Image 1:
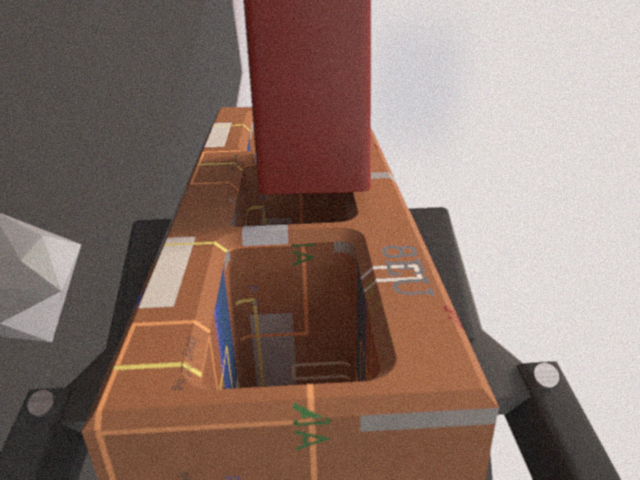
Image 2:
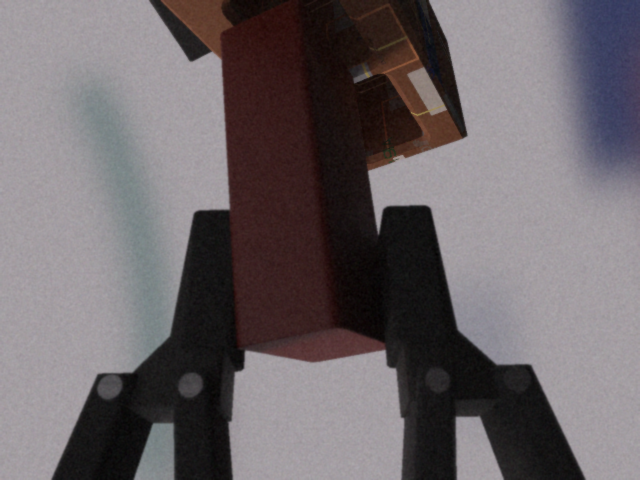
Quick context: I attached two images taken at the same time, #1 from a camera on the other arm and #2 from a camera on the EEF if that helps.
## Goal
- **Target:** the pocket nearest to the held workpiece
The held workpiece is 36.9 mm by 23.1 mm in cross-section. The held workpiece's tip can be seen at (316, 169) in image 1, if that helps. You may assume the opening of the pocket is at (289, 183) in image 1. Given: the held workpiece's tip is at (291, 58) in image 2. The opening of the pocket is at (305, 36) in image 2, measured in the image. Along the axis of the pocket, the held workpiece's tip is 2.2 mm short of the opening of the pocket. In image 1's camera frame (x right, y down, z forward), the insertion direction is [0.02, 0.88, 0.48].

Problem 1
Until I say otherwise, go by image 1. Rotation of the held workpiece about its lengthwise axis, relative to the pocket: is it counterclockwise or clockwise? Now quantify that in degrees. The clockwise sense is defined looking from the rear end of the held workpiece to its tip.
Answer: Clockwise, 4°

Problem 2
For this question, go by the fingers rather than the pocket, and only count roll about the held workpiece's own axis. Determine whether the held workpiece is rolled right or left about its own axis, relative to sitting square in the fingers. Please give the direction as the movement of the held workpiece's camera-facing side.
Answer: Right

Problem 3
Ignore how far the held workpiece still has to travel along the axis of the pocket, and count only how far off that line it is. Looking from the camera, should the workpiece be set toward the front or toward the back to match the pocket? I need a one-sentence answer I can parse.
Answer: It should be set toward the front.

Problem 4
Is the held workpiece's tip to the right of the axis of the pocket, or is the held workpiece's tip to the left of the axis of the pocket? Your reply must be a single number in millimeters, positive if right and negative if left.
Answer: +6.3

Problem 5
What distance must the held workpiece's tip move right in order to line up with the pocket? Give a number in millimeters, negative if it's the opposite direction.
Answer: -6.3

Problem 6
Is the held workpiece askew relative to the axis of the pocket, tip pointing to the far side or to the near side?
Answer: Near side

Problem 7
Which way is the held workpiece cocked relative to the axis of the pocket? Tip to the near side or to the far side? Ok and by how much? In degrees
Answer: Near side, 6°
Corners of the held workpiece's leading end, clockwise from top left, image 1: (273, 151), (361, 149), (371, 191), (257, 195)
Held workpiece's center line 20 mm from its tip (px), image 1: (312, 79)
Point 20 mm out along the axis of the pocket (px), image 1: (284, 95)
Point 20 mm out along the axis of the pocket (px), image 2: (309, 95)
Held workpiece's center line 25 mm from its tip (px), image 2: (300, 137)
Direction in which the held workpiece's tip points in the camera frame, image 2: [-0.11, -0.93, 0.35]
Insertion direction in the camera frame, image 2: [-0.06, -0.90, 0.44]
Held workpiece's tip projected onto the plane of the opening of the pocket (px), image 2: (291, 52)
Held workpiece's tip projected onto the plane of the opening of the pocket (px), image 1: (316, 177)

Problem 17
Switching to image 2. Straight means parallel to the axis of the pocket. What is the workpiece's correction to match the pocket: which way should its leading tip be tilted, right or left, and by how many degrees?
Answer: Right, 3 degrees

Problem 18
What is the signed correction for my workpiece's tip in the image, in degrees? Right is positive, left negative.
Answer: 3°

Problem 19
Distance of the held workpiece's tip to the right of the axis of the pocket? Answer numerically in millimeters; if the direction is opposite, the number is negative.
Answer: -4.2
